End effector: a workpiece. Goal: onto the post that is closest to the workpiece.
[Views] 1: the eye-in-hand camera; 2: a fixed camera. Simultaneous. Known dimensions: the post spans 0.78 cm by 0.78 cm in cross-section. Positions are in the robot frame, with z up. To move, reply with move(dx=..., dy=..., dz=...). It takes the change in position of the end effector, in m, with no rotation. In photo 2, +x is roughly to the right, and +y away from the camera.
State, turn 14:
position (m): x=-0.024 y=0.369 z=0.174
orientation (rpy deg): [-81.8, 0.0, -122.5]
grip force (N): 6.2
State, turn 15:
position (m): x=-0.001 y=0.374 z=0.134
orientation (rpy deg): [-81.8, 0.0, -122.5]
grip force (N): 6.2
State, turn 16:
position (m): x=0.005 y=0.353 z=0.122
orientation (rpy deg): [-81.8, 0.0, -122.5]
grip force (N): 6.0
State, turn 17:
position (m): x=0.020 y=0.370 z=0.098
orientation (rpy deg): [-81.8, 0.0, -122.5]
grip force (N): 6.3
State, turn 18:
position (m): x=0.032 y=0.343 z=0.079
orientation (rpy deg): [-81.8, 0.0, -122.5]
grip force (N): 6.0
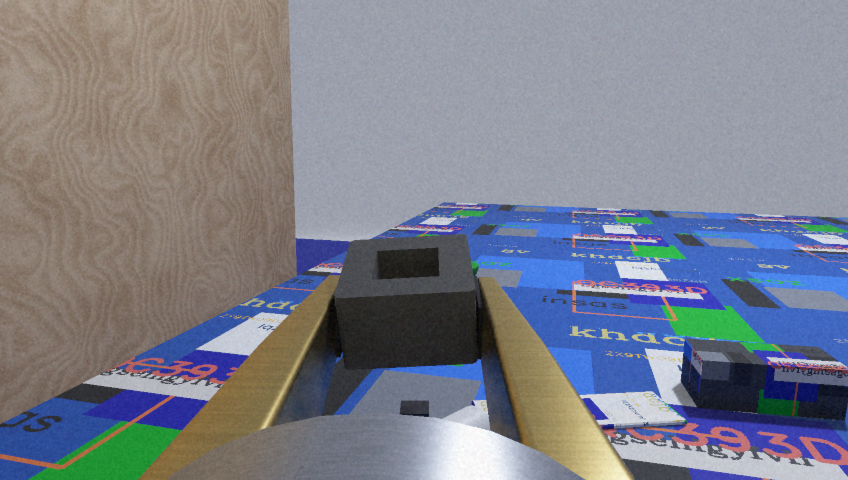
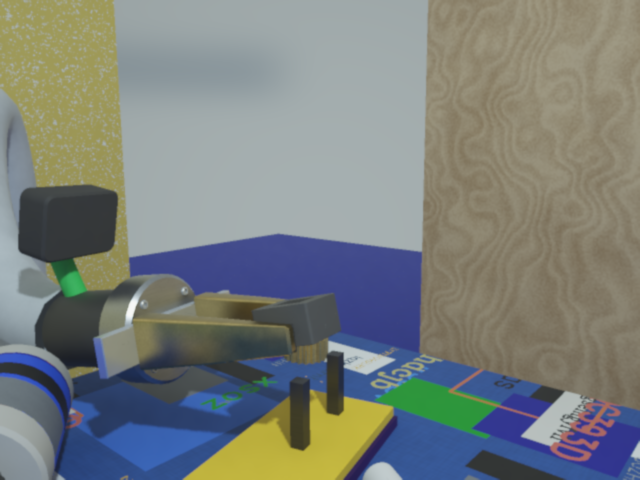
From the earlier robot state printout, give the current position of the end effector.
x=0.032 y=0.343 z=0.079

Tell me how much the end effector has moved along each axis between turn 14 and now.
x=0.056 y=-0.026 z=-0.095

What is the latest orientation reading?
[-81.8, 0.0, -122.5]
